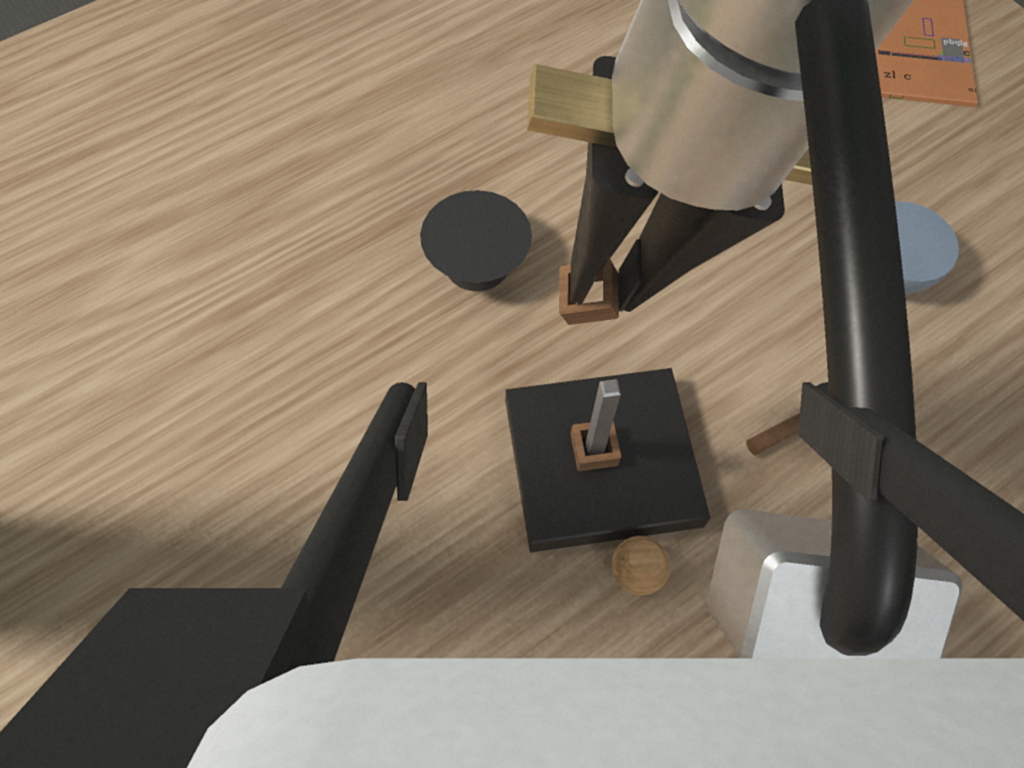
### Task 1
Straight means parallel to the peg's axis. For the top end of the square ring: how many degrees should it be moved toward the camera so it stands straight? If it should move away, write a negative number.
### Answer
-10°
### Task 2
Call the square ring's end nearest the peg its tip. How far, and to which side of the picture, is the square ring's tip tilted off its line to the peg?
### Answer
20° to the right
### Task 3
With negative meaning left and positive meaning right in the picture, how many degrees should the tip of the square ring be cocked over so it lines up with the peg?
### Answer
-20°
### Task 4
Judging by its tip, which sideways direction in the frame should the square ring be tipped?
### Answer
Left
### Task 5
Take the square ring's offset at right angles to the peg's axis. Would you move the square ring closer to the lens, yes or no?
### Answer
Yes
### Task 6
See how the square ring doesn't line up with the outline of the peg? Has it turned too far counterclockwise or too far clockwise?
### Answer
clockwise
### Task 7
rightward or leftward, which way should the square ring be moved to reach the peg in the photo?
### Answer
rightward
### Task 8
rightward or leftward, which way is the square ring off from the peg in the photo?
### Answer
leftward
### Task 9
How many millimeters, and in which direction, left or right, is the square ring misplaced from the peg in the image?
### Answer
13.2 mm, left
